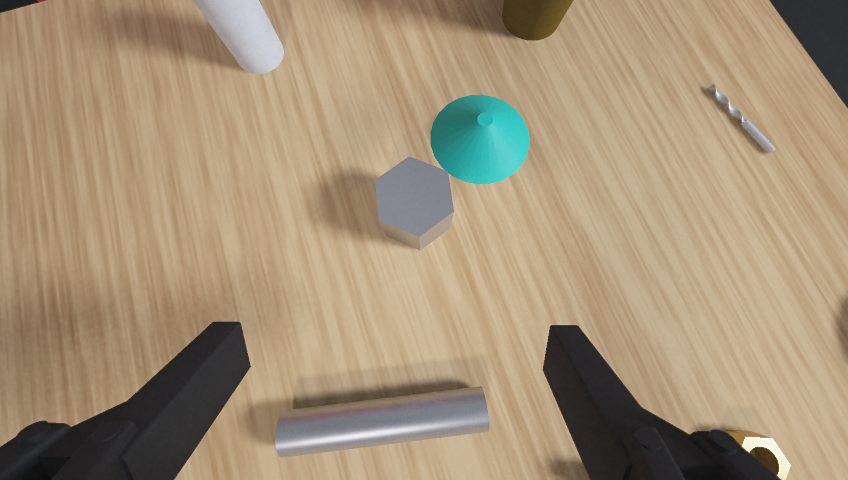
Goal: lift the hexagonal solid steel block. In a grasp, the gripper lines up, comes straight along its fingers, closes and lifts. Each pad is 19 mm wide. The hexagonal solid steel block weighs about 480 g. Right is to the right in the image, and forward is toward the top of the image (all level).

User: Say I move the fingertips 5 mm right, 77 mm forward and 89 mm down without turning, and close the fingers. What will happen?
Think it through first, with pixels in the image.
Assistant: Open fingertips: (340, 209) and (496, 210)
Their height above the table: 17 mm
Way in: clear.
The fingers overlap it by 30 mm from their tips.
Width at the pads: 44 mm
Once gripped, the pads press on it head-on.
Weight: about 480 g
Center of mass: (415, 206)
The pads can hold that.
Answer: It's held firmly, and lifts cleanly.
